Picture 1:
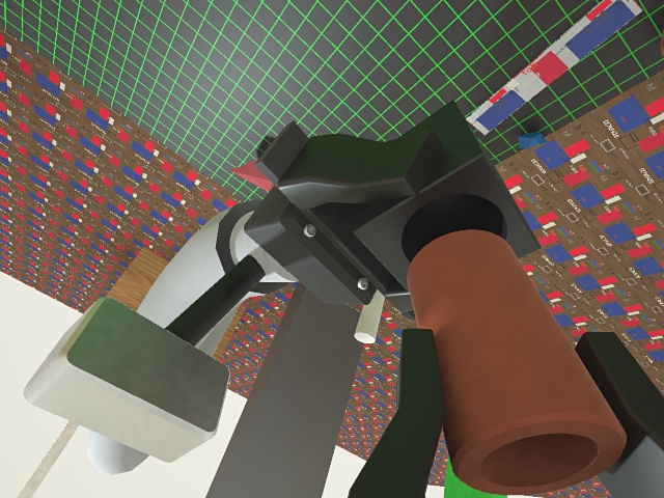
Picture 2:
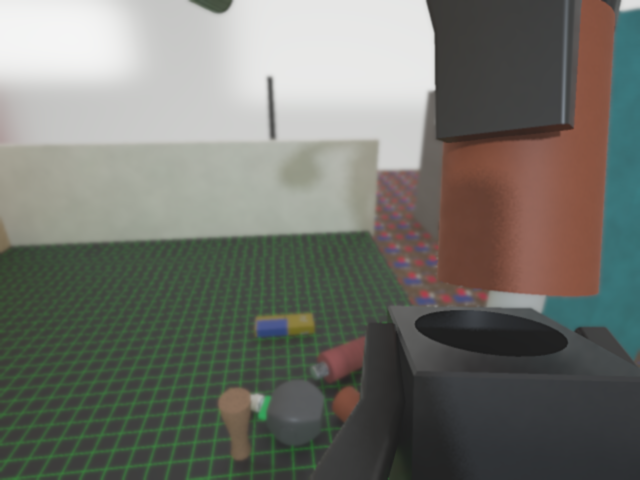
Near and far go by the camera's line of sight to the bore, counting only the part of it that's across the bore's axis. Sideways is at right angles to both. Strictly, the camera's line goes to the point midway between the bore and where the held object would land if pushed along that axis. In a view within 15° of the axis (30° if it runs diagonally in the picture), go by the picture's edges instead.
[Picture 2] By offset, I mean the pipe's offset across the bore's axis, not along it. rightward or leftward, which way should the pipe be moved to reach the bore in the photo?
leftward

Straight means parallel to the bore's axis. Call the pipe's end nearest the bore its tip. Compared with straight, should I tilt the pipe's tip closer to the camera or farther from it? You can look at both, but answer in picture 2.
Farther from the camera.

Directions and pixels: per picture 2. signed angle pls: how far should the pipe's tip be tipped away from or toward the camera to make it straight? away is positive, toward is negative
+5°

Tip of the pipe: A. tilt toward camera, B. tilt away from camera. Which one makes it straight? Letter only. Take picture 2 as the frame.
B
